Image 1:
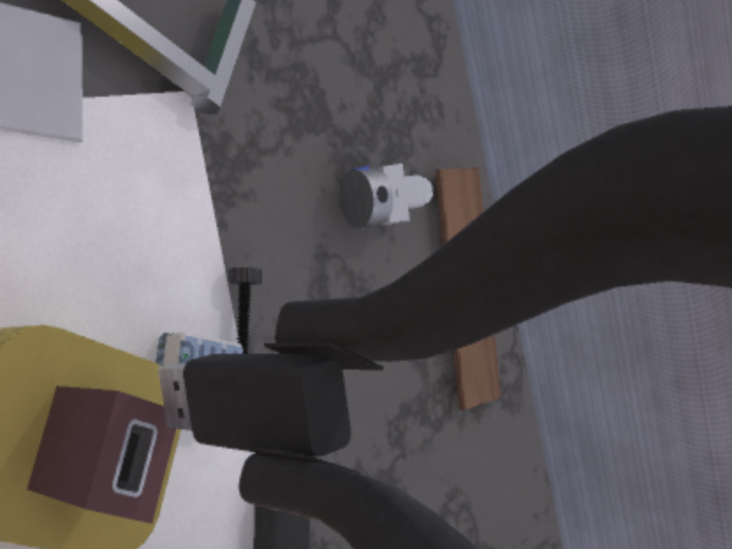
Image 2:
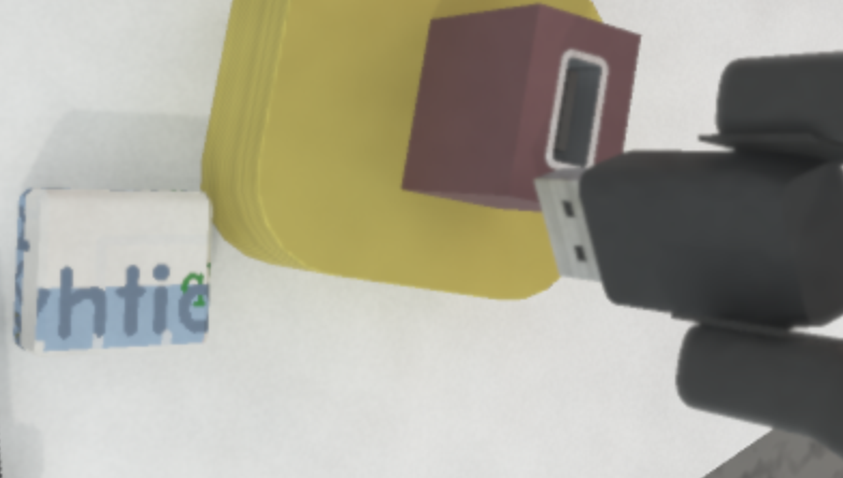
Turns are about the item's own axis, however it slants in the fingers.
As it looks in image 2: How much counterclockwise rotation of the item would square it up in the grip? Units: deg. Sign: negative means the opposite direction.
-29
